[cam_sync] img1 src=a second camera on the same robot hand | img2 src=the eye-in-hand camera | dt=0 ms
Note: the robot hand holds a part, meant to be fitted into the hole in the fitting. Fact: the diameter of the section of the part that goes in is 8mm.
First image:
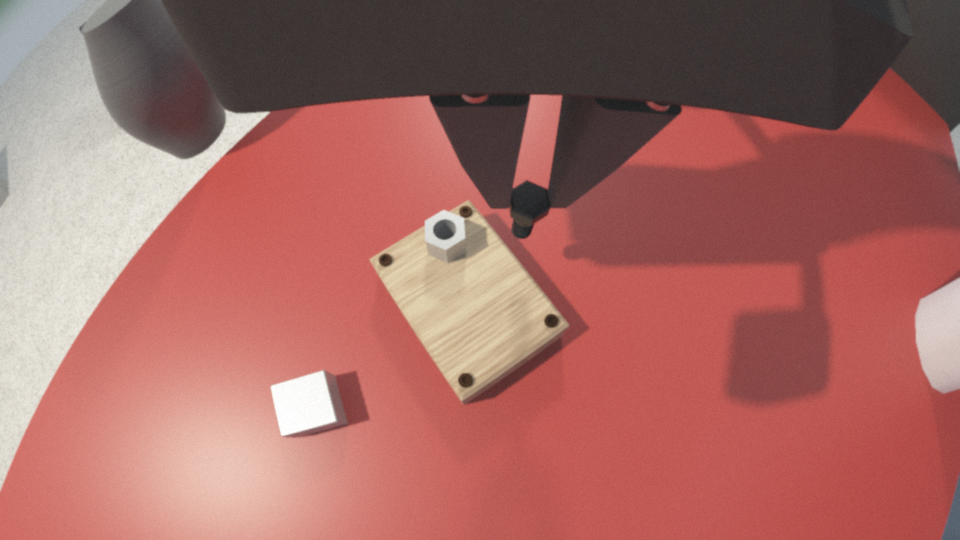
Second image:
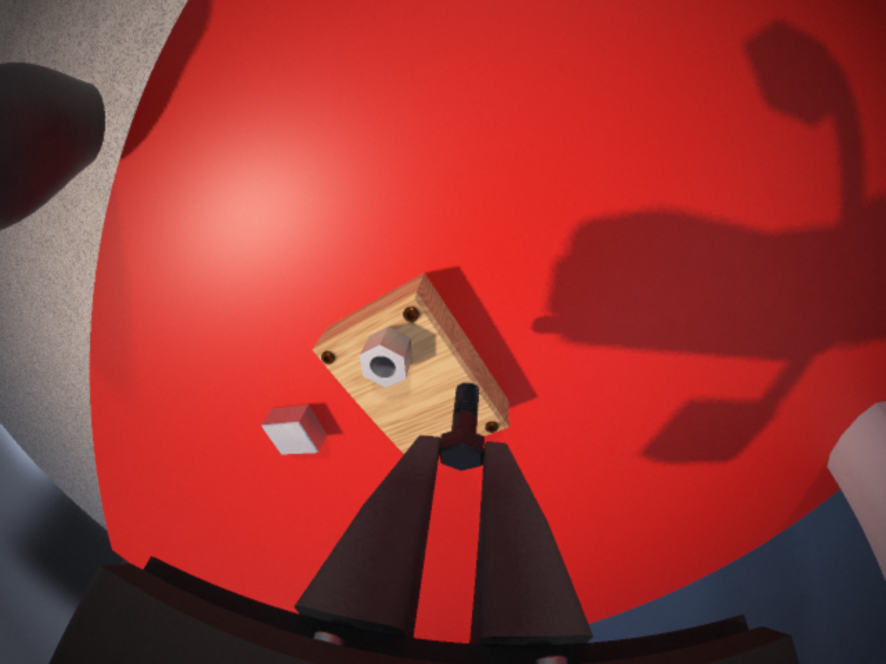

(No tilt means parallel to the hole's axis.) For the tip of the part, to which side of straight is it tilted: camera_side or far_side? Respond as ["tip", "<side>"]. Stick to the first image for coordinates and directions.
["tip", "far_side"]

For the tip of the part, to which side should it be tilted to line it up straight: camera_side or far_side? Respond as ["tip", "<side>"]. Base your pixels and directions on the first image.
["tip", "camera_side"]

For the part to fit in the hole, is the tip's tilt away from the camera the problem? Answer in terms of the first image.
Yes

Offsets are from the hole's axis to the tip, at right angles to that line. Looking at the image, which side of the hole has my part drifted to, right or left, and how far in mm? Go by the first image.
Right, 29.6 mm

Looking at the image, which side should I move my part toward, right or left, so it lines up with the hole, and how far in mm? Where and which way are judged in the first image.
Left, 29.6 mm

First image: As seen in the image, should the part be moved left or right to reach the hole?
Left

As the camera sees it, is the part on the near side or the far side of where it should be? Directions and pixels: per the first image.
the near side
